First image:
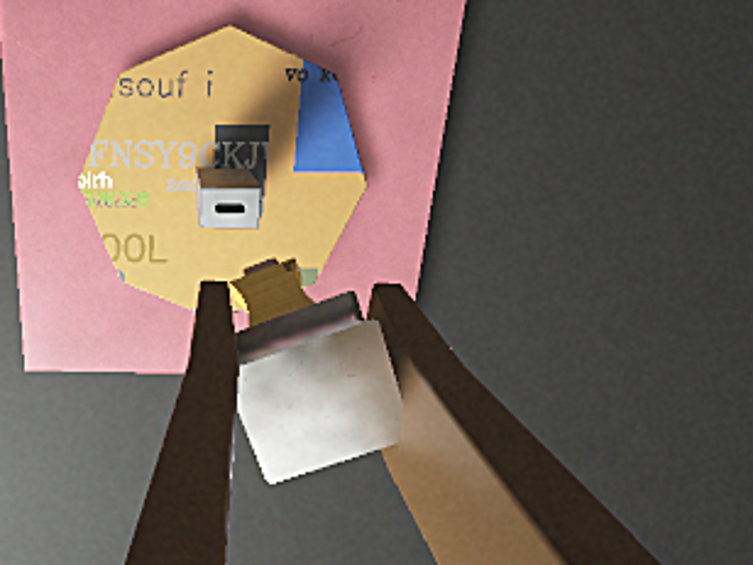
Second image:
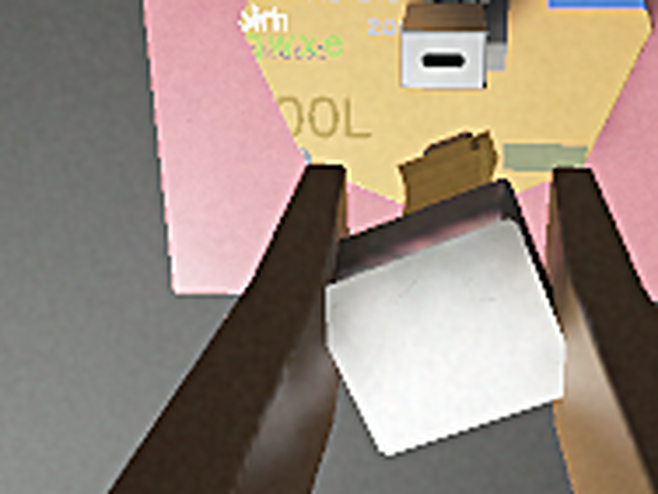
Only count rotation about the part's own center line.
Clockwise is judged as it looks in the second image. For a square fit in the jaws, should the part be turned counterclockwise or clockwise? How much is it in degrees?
Clockwise, 22.7°
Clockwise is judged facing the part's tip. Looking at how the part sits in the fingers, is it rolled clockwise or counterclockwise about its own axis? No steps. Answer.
Clockwise
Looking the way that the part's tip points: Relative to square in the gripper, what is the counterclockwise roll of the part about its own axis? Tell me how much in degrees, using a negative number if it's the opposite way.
22.7
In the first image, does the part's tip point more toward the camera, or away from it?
Away
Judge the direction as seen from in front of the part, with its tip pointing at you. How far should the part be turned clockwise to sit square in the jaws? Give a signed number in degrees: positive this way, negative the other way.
-22.7
